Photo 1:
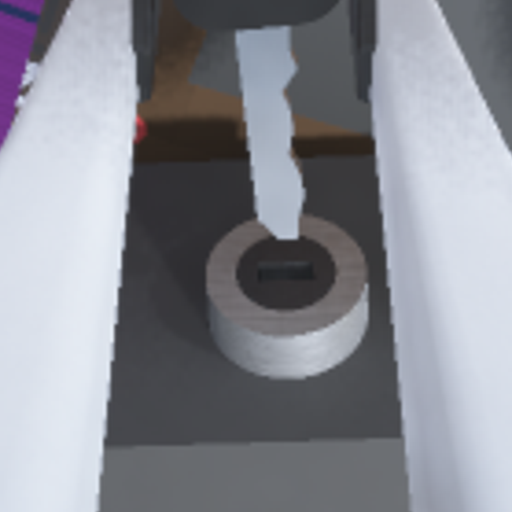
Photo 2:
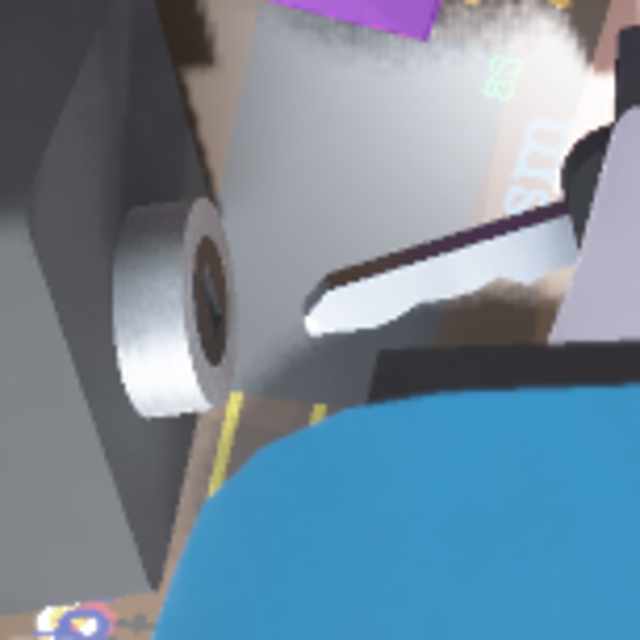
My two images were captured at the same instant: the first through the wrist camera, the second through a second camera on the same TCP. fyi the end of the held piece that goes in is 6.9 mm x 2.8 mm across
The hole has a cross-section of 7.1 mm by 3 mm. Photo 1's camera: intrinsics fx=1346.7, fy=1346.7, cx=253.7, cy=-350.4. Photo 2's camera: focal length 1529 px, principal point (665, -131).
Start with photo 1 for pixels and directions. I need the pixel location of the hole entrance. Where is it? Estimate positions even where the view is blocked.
(286, 271)
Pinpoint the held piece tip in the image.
(288, 232)
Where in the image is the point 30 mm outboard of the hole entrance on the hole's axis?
(276, 73)
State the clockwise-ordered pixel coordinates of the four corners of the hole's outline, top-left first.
(258, 263), (313, 261), (314, 279), (258, 281)
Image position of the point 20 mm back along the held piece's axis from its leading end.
(270, 80)
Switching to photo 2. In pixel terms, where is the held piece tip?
(306, 318)
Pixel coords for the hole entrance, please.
(210, 300)
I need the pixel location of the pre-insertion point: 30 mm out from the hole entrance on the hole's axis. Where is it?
(505, 256)
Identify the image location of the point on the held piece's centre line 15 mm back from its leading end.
(453, 271)
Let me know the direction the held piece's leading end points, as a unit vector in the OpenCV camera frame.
[-0.95, 0.26, -0.18]
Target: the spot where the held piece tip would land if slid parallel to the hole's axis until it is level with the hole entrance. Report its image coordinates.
(205, 333)
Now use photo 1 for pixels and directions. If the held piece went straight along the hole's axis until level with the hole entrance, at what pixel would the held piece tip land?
(291, 296)
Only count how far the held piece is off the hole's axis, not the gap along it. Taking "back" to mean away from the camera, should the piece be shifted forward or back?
back
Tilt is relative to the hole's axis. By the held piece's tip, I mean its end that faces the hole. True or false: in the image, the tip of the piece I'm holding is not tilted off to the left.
True
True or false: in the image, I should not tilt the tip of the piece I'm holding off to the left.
False
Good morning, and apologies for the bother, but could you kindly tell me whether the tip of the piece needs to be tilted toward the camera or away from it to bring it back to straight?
Away
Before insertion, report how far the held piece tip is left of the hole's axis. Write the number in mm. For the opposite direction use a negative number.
-1
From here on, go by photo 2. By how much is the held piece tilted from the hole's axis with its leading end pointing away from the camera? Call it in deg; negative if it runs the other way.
-5
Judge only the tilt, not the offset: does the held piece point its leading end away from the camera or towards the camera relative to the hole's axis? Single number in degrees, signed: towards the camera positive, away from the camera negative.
+5
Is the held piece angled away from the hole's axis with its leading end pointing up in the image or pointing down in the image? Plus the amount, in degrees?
9° down
